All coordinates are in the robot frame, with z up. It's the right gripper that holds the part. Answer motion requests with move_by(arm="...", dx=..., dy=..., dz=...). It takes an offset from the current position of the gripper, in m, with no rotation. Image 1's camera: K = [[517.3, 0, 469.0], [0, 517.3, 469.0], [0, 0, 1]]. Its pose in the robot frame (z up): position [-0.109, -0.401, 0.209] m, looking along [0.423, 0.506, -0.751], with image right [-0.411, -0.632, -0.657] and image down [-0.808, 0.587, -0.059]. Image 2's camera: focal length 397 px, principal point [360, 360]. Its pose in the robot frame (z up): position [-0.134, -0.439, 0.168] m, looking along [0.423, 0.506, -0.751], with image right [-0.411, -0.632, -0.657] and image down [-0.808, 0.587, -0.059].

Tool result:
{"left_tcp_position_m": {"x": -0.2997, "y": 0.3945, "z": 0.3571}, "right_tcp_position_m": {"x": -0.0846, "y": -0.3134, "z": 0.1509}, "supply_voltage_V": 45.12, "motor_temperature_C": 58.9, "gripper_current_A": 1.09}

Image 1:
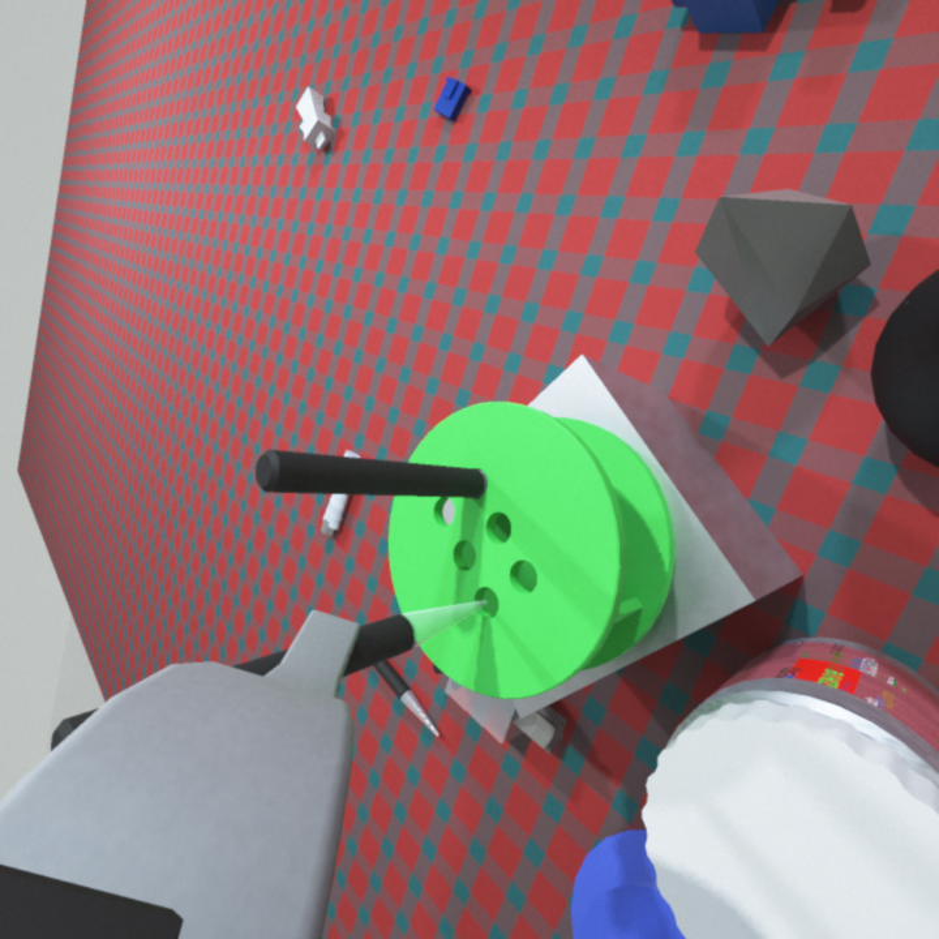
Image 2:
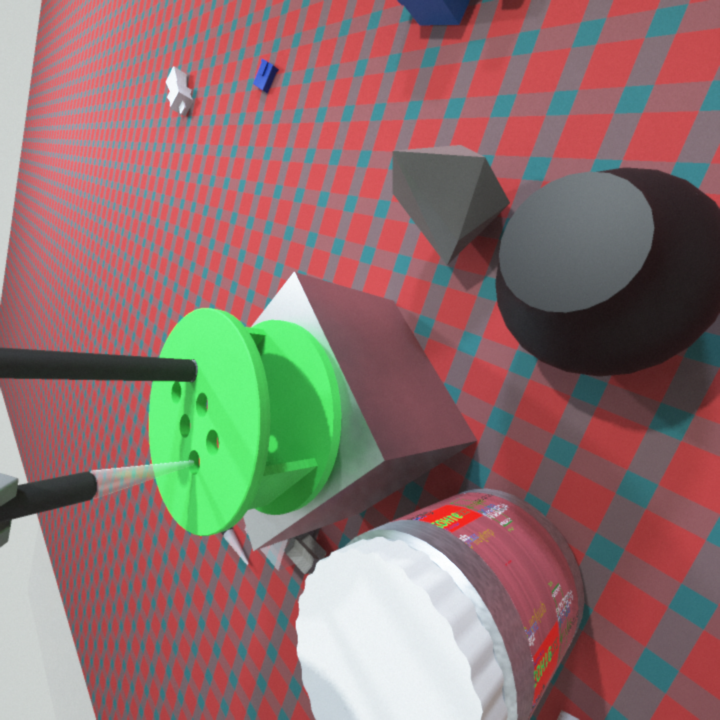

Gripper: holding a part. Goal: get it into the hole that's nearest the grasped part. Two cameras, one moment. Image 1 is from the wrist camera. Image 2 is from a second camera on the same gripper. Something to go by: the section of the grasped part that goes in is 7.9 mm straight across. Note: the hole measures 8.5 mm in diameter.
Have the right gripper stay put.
move_by(arm="right", dx=0.0000, dy=0.0000, dz=0.0000)
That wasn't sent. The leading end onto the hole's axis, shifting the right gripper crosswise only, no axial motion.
move_by(arm="right", dx=0.0000, dy=0.0000, dz=0.0000)
